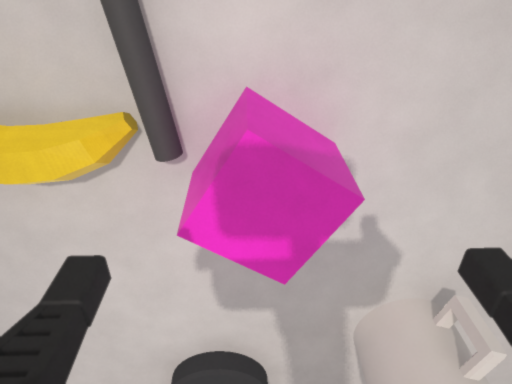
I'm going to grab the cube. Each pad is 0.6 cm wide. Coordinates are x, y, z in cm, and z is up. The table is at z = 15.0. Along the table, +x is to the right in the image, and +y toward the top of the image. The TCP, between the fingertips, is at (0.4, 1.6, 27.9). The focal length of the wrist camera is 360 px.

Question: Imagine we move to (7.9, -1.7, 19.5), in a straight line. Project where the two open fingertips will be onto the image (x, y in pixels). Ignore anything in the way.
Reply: (327, 196) and (501, 193)

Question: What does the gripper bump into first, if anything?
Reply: The cube

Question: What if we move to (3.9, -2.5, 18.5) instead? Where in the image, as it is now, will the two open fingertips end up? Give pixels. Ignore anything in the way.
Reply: (247, 198) and (412, 196)

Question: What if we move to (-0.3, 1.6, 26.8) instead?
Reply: (98, 238) and (416, 233)

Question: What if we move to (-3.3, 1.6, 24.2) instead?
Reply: (35, 192) and (300, 188)

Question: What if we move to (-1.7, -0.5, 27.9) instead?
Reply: (51, 324) and (368, 316)
